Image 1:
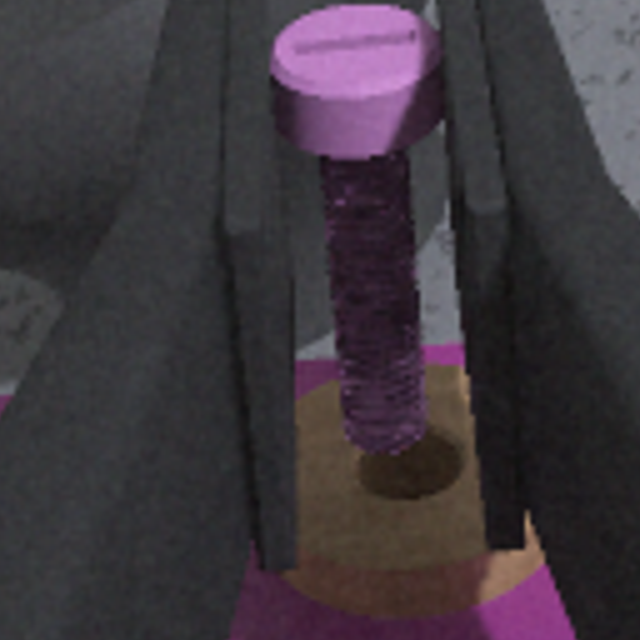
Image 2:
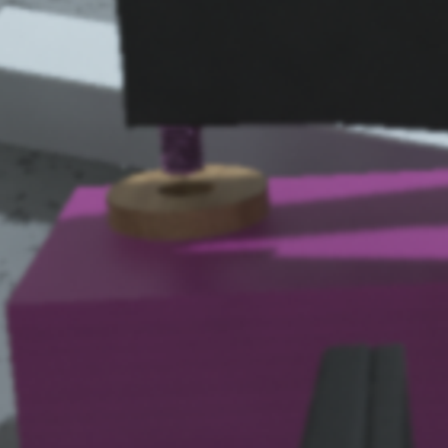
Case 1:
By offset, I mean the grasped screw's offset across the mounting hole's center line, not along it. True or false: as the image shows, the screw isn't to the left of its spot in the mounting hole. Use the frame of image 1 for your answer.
False
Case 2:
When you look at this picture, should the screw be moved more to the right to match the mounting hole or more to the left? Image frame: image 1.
right
